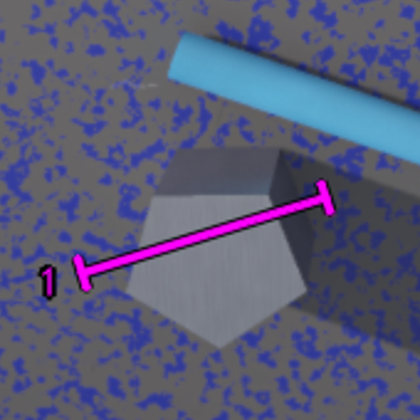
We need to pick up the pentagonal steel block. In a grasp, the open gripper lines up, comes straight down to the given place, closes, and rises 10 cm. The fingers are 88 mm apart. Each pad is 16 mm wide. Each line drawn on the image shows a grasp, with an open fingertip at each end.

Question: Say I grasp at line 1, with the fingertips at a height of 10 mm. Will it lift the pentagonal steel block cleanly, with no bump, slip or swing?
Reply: Yes
